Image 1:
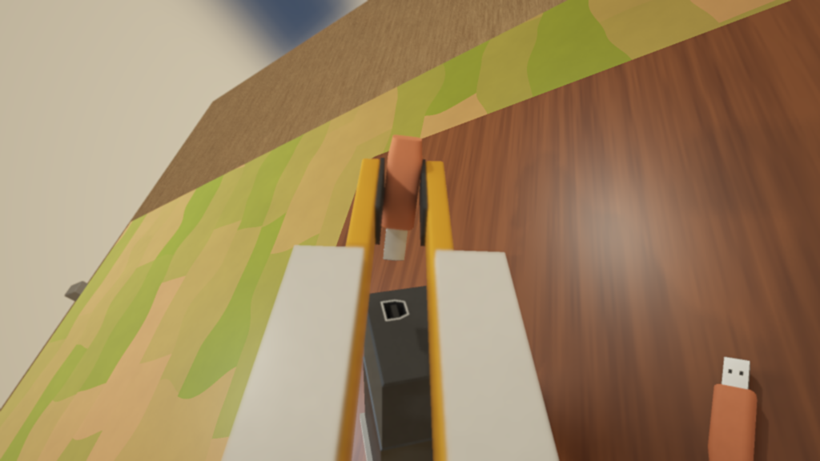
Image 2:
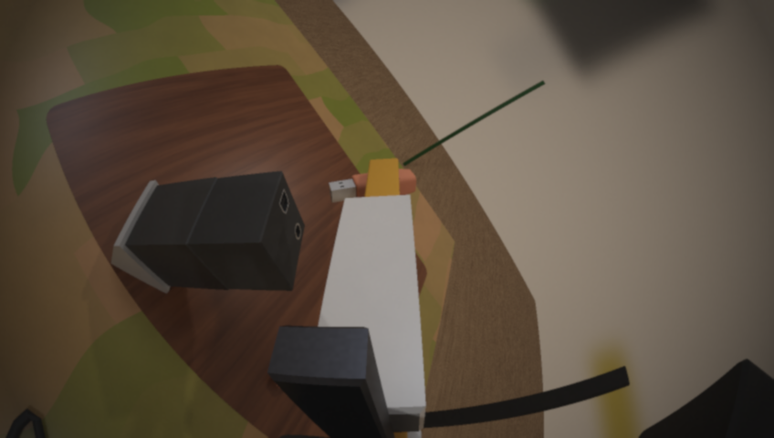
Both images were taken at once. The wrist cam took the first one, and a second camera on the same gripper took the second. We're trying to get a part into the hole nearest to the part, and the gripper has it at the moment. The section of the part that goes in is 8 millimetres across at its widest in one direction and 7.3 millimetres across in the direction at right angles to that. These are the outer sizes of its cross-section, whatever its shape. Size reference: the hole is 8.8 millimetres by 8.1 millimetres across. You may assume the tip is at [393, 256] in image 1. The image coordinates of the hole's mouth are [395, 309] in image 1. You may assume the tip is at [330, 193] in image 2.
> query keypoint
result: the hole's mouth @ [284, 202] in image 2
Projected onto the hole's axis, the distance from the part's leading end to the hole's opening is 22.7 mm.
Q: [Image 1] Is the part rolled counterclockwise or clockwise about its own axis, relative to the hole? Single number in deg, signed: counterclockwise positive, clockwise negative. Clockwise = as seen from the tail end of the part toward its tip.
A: -13.7
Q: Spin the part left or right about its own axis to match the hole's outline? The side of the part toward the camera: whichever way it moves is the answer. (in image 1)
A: right
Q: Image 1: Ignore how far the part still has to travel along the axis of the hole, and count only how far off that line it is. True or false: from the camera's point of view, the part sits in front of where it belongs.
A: False
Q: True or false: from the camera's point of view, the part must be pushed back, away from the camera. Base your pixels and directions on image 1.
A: False
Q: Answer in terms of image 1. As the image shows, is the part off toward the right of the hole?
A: No
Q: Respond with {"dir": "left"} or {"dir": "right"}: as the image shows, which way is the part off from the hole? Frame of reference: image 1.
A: {"dir": "left"}
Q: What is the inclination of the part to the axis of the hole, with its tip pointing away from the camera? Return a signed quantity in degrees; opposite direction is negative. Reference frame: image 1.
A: -18.8
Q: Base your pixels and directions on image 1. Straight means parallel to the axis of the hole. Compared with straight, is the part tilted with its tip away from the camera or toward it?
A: It's tilted with its tip toward the camera.
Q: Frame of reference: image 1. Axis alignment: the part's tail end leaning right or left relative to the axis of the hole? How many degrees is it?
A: right, 4.6°
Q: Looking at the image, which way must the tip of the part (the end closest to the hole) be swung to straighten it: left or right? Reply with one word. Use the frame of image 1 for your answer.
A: right
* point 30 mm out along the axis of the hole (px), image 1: [396, 247]
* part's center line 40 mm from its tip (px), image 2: [408, 180]
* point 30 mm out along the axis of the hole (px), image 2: [344, 198]
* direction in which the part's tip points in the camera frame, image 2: [-0.95, 0.18, -0.27]
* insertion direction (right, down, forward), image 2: [-1.00, 0.05, 0.04]
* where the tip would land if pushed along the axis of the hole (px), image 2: [286, 196]
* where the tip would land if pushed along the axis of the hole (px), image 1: [392, 301]
